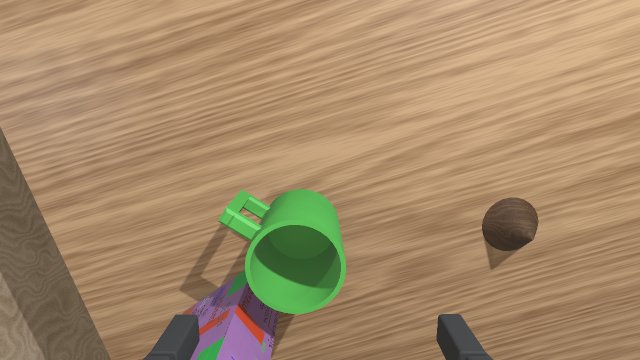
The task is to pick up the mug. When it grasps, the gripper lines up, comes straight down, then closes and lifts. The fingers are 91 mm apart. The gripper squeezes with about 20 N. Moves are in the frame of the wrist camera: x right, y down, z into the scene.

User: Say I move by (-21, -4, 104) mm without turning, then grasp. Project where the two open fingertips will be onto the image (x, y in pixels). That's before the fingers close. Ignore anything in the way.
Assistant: (219, 259) and (356, 259)

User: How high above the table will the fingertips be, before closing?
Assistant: 93 mm

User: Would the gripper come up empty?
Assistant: Yes

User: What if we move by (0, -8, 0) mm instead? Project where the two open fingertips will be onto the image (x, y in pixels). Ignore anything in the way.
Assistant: (199, 307) and (436, 307)

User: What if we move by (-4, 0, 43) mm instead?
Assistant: (219, 293) and (402, 293)

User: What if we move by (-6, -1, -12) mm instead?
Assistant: (170, 337) and (429, 337)

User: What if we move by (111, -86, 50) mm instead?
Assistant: (444, 124) and (619, 124)

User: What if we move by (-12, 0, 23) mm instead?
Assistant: (190, 307) and (394, 307)

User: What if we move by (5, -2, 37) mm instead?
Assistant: (235, 293) and (423, 293)

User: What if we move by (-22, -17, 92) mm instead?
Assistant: (211, 242) and (355, 242)

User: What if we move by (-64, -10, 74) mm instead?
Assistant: (130, 259) and (286, 259)
